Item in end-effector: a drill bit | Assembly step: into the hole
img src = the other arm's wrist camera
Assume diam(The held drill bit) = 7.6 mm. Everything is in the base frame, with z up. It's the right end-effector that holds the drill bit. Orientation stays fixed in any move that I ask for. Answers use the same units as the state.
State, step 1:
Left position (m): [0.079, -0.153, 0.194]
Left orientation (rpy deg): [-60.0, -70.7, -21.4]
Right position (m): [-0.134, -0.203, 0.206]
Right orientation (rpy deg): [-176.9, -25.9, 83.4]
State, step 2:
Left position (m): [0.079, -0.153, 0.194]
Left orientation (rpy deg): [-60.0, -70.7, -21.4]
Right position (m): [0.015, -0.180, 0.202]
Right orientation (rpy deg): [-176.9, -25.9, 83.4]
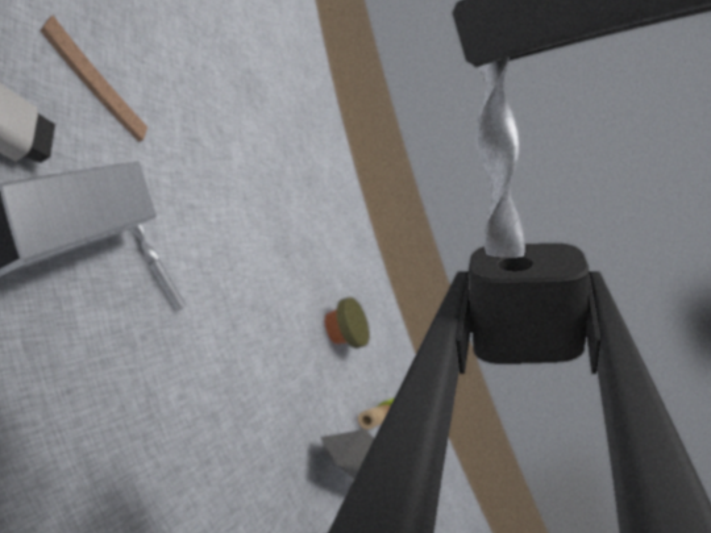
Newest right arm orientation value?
[-176.9, -25.9, 83.4]
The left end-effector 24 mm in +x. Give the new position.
[0.103, -0.153, 0.194]
